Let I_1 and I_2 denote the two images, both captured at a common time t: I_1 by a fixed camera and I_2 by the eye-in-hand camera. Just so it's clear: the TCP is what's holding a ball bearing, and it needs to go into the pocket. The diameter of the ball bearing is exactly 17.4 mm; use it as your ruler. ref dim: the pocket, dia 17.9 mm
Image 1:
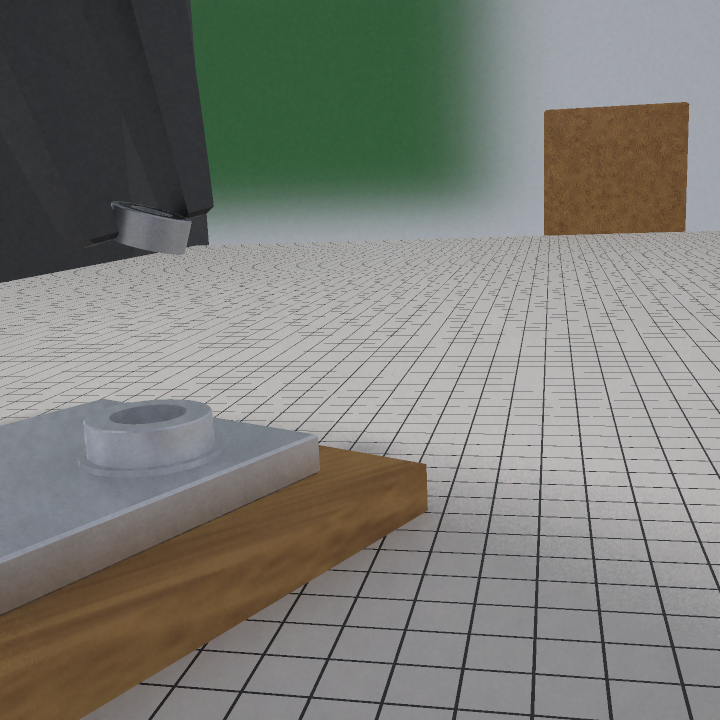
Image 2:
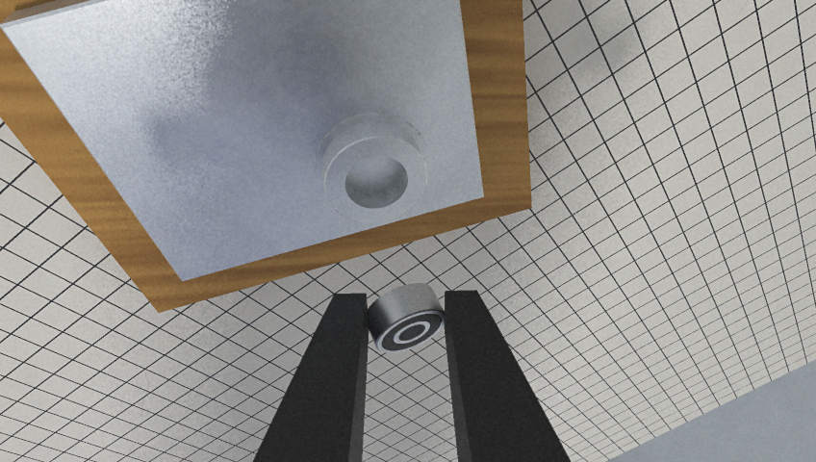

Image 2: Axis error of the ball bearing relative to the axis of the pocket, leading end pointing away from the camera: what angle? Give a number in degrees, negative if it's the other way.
-14
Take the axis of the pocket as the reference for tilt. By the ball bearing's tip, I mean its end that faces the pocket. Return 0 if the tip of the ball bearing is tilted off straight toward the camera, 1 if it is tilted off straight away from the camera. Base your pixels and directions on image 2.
0
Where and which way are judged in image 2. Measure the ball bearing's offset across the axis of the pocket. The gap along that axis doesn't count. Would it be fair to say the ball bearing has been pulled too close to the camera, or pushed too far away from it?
pushed
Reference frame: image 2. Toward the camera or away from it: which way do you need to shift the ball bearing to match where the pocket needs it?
Toward
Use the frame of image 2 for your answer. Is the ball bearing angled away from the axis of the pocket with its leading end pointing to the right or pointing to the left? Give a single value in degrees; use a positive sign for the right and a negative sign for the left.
-10
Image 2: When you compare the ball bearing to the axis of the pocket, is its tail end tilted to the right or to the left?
Right
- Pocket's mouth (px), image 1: (148, 414)
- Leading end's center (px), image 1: (145, 244)
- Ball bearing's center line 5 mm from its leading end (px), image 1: (150, 221)
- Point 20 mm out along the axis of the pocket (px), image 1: (140, 330)
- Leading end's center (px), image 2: (399, 305)
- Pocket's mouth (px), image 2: (376, 183)
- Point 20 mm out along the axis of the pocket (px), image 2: (388, 227)
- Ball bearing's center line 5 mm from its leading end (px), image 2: (407, 323)
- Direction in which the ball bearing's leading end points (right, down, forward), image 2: [-0.39, -0.74, 0.55]
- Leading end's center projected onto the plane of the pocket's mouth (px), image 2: (374, 204)
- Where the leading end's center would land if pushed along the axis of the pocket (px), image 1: (161, 419)
